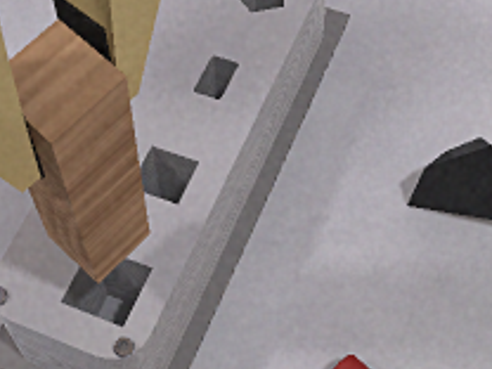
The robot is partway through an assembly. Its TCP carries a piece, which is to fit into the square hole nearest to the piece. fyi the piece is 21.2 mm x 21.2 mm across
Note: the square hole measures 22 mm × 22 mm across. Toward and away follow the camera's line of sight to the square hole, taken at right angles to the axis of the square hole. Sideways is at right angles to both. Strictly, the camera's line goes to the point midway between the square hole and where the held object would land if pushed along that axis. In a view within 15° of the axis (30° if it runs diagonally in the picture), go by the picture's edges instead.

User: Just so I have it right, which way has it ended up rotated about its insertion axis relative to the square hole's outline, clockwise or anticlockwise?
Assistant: Clockwise
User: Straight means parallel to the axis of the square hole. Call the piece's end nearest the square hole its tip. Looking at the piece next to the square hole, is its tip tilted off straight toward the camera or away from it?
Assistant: Its tip is tilted off away from the camera.
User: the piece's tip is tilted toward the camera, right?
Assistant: no
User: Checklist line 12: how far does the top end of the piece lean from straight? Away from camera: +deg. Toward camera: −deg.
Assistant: -8°
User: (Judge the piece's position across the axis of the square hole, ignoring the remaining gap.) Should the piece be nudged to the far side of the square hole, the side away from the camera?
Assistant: No
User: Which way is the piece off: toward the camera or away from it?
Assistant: Away from the camera, 2.8 mm.
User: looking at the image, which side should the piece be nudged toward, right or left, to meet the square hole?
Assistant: left
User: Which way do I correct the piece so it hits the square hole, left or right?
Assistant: left
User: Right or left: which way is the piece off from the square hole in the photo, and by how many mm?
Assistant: Right, 2.4 mm
